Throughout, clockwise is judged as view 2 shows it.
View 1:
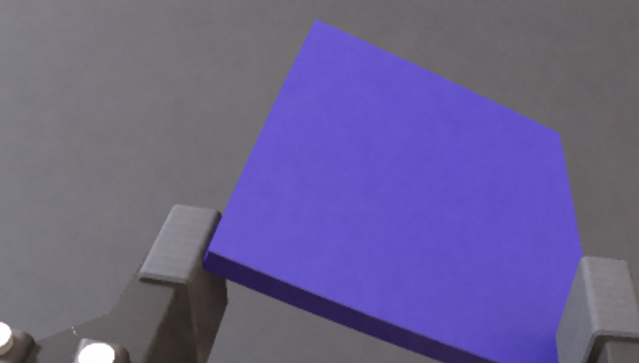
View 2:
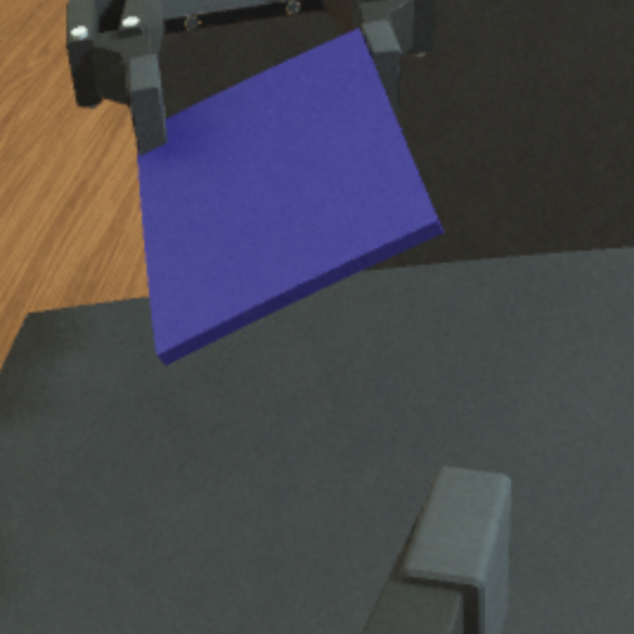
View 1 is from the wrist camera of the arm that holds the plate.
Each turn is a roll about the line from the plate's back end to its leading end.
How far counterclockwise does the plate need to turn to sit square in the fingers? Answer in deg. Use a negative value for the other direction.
-19.3

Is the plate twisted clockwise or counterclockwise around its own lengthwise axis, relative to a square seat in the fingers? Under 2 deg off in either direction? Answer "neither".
Counterclockwise
